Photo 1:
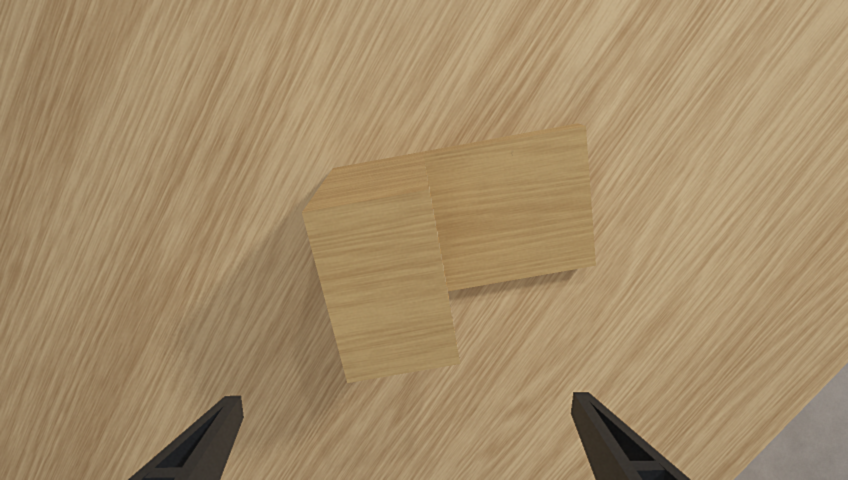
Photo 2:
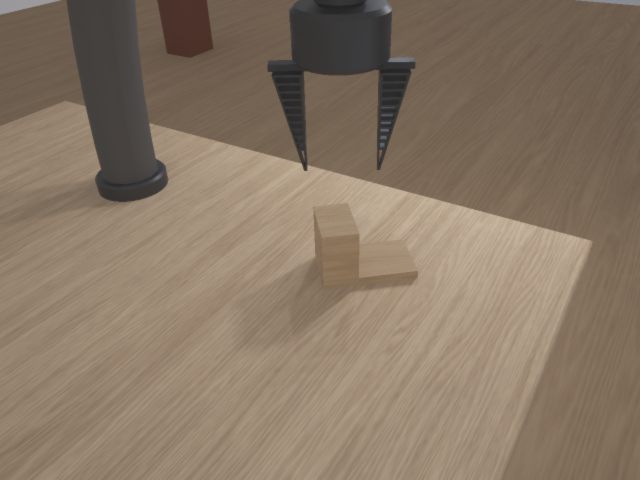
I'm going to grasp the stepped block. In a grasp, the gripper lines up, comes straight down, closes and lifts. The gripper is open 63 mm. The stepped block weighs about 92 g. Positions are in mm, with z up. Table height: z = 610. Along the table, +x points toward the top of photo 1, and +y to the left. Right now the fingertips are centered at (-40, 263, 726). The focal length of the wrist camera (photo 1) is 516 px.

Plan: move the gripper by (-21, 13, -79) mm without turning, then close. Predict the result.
It's held firmly, and lifts cleanly.

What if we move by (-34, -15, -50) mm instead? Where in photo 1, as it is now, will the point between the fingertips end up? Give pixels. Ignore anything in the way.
(457, 392)

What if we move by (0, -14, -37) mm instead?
(462, 313)

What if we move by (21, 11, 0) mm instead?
(345, 306)

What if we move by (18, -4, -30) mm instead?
(425, 258)

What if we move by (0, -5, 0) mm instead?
(435, 404)

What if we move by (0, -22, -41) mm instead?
(491, 306)
